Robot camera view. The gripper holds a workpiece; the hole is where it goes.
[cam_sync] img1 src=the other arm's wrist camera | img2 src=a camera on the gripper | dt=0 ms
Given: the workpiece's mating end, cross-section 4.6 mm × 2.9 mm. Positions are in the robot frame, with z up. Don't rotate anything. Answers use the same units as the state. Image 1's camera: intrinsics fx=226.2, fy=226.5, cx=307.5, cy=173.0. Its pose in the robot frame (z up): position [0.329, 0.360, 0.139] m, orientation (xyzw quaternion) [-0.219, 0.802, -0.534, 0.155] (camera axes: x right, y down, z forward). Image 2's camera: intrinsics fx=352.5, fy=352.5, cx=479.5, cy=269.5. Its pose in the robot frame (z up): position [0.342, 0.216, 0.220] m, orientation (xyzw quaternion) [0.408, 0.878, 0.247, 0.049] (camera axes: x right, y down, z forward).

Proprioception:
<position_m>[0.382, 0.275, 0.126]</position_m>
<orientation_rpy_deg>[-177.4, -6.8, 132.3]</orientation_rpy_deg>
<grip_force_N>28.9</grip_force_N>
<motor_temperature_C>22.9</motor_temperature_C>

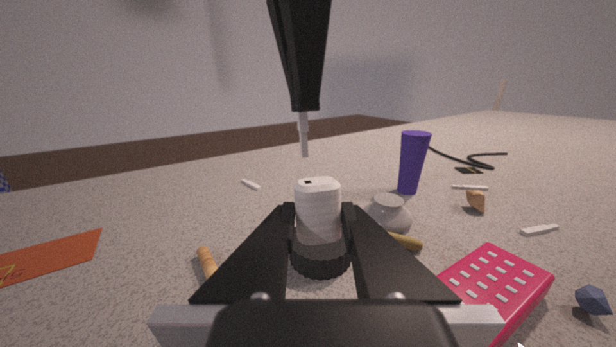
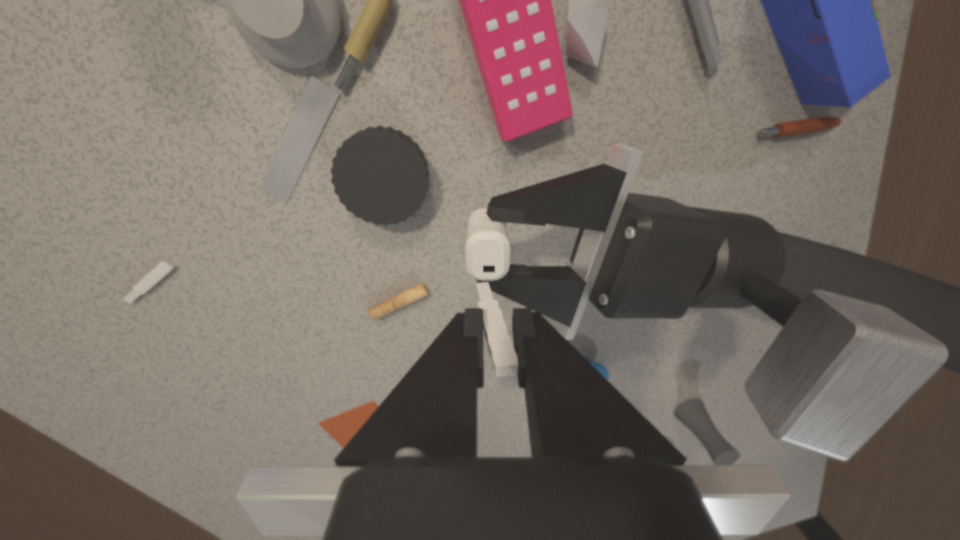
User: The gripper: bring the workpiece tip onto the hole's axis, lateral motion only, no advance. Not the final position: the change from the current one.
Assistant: [-0.002, 0.002, 0.000]
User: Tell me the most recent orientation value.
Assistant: [-177.4, -6.8, 132.3]
